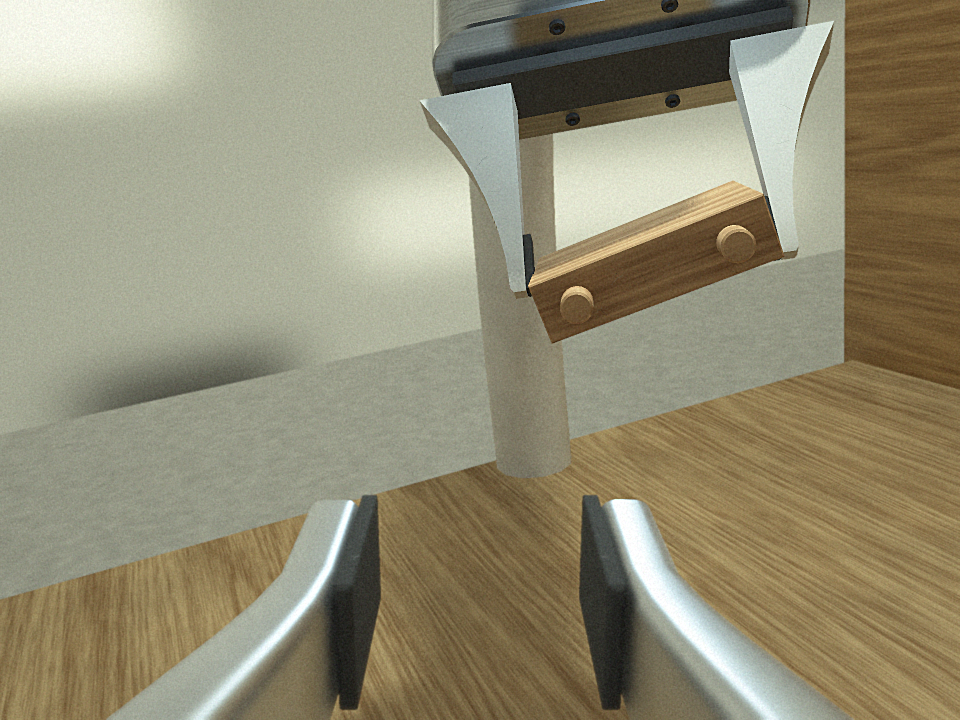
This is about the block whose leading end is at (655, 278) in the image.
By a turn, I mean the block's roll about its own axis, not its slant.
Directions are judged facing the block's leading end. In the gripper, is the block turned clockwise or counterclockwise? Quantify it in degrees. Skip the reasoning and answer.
13 degrees counterclockwise

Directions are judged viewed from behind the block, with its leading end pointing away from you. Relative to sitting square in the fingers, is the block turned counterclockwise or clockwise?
clockwise

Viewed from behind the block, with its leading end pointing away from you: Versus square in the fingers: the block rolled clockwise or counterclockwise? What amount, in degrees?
13 degrees clockwise
